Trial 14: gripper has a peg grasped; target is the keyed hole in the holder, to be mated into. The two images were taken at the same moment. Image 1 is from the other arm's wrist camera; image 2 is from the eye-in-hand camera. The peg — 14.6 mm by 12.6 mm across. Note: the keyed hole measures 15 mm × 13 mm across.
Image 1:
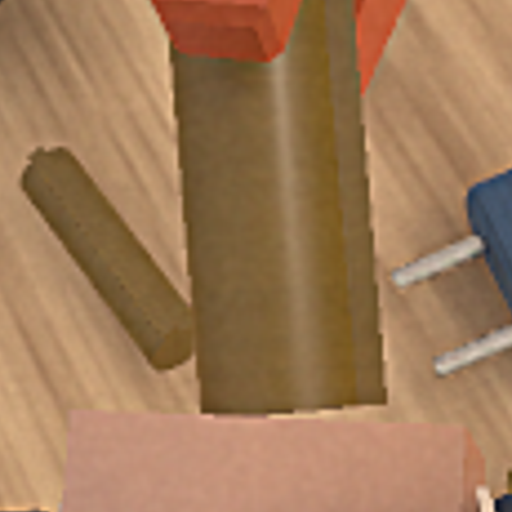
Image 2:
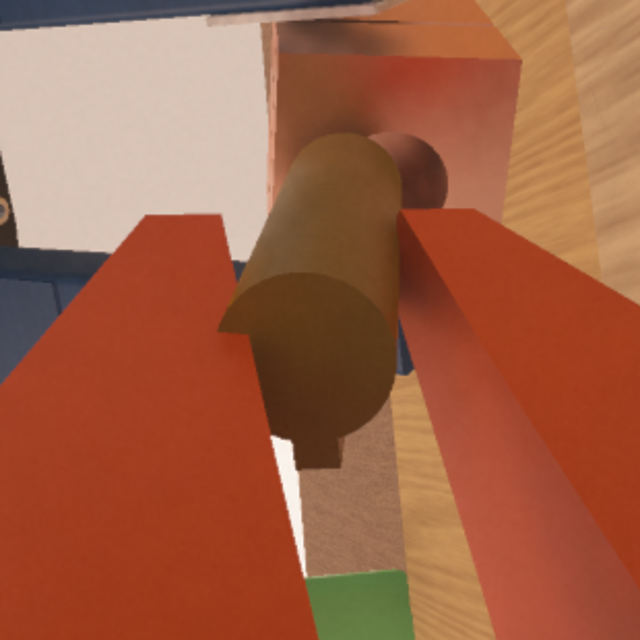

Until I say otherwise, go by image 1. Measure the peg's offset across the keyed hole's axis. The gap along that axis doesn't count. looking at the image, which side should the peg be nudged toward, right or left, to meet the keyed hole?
right
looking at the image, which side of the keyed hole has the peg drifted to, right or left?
left
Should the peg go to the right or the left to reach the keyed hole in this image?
The right
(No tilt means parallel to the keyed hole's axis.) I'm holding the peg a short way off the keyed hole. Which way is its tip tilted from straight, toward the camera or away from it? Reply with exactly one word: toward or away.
away
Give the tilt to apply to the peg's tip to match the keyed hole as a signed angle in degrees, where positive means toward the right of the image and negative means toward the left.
-8°
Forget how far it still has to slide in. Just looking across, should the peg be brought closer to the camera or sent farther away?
farther away
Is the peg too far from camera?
No
